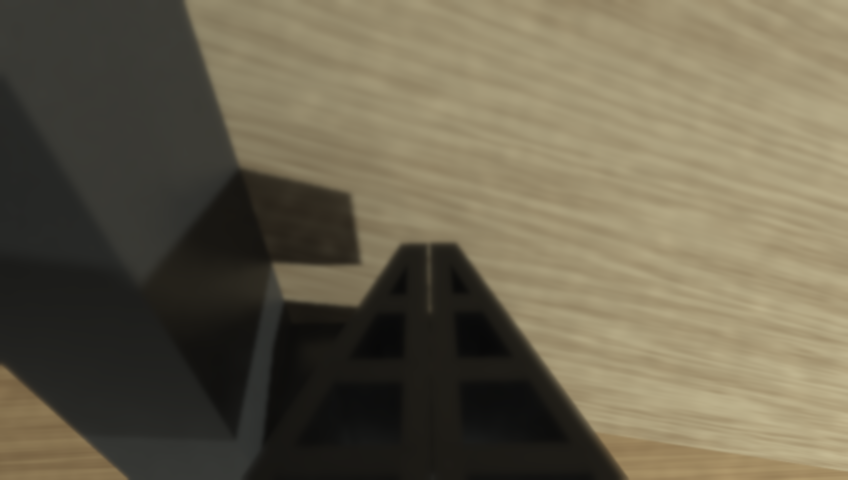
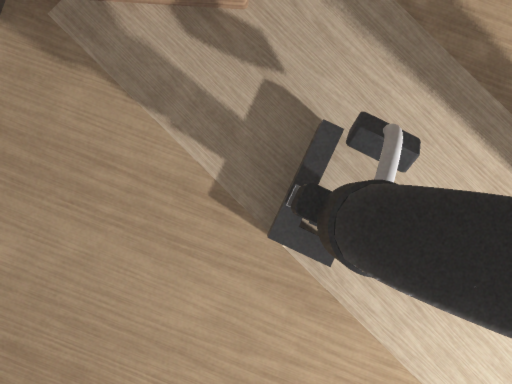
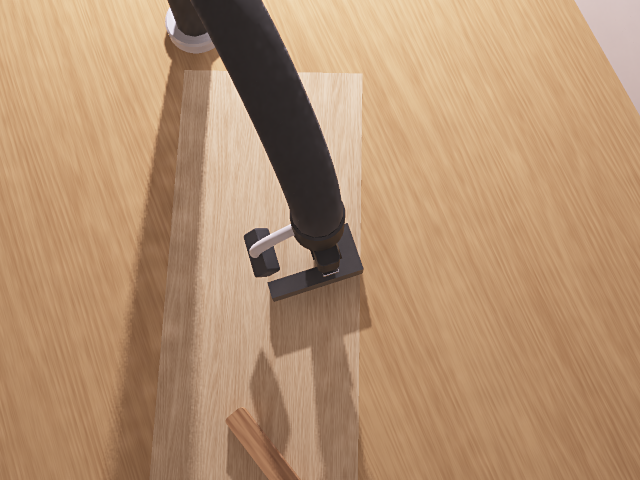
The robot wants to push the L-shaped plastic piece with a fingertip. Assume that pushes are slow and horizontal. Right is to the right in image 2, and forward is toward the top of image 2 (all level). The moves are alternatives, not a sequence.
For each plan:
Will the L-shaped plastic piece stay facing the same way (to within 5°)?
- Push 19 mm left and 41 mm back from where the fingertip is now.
No
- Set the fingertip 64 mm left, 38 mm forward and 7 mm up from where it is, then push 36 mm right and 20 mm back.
Yes
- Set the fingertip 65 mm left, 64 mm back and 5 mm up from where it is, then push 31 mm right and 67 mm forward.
Yes
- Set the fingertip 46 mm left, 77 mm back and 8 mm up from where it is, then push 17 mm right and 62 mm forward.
Yes
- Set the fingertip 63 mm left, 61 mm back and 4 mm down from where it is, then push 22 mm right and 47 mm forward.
Yes
